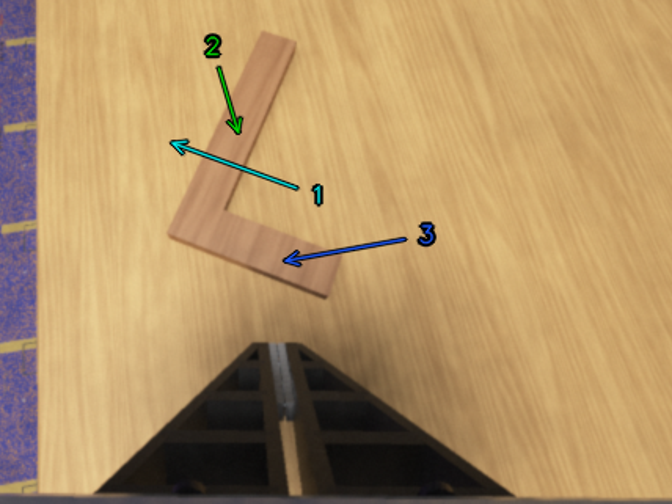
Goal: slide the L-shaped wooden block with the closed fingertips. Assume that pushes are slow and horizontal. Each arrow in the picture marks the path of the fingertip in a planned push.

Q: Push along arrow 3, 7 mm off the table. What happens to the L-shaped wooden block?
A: It slides, and turns clockwise by about 20° (seen from above).
